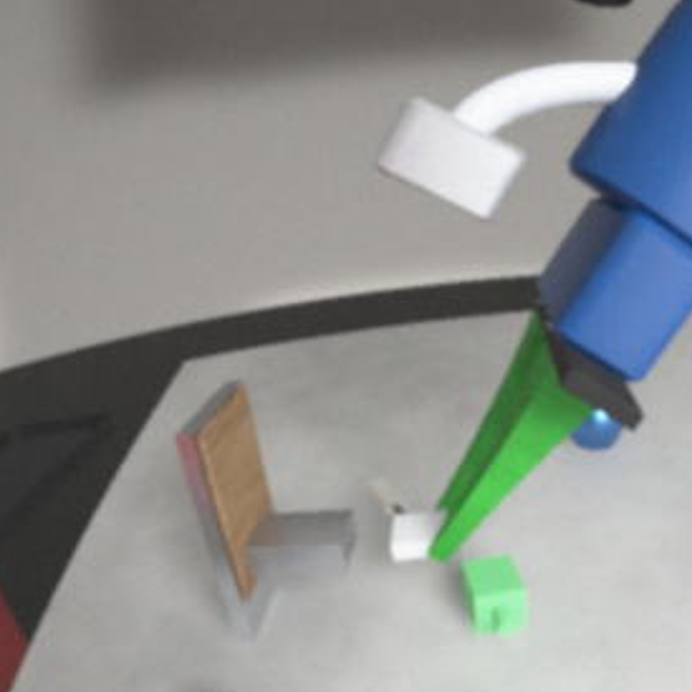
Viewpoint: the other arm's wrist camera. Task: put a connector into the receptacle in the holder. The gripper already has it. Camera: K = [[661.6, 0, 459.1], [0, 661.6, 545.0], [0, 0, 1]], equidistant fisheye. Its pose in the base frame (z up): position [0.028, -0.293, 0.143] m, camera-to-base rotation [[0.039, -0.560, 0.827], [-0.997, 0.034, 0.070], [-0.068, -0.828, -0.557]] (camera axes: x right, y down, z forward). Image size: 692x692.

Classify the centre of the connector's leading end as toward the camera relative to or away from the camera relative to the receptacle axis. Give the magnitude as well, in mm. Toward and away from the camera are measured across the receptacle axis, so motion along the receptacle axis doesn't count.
Unclear from this view: somewhere between 2.0 mm toward and 16.0 mm away. I'd look again from closer, or from another side.
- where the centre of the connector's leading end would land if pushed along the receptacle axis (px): (352, 539)
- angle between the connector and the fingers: 54°

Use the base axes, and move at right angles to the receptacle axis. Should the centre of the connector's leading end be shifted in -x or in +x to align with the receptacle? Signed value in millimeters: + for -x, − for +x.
3.8

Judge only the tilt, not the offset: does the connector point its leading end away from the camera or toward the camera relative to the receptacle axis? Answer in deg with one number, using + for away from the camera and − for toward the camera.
-2
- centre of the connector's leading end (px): (393, 537)

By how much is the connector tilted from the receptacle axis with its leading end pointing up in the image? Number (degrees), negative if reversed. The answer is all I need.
-4

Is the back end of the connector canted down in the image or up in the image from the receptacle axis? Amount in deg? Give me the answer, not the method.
up, 4°

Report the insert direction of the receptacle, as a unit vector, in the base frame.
[0.00, 1.00, 0.00]

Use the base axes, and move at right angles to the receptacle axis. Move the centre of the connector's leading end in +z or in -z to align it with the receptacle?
+z
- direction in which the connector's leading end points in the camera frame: [-0.99, 0.10, 0.04]
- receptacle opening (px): (349, 540)
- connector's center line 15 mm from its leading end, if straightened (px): (431, 536)
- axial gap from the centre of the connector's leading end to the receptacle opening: 17.0 mm

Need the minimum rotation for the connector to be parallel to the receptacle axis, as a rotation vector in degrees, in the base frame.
[2, 0, -4]
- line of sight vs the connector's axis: 82°
